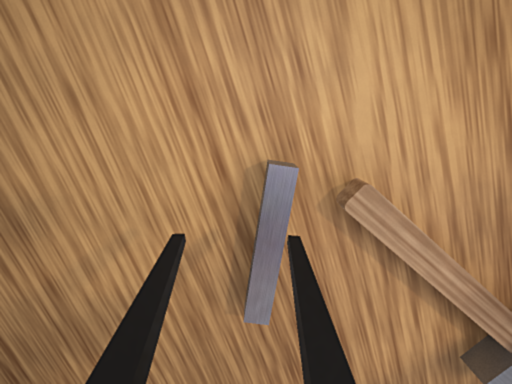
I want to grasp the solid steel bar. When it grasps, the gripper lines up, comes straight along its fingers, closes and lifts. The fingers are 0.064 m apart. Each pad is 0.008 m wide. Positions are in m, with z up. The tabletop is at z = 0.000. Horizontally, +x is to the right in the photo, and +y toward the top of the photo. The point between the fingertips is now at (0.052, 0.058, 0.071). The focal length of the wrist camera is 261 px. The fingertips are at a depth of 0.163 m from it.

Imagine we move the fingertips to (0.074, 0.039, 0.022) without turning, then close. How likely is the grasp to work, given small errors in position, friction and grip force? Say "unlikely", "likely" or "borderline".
borderline

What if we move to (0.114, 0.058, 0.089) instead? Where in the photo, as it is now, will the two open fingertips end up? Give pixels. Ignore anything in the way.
(288, 249) and (401, 251)

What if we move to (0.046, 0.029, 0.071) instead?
(179, 278) and (277, 279)

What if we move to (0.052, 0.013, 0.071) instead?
(189, 298) and (285, 299)

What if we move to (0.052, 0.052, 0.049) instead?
(193, 230) and (283, 232)
